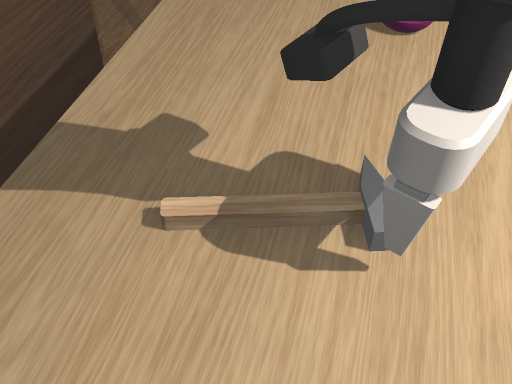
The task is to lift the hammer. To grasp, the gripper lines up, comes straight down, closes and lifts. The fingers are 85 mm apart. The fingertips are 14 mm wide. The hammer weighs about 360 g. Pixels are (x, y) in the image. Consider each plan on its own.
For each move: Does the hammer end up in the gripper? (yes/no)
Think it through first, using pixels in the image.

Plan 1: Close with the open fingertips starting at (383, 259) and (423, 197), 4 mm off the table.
Way in: clear.
The fingers overlap it by 19 mm from their tips.
They meet a corner or a slope.
That's too steep for friction to hold.
Answer: no

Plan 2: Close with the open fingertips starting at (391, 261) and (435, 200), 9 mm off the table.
Way in: clear.
The fingers overlap it by 15 mm from their tips.
They meet a corner or a slope.
That's too steep for friction to hold.
Answer: no
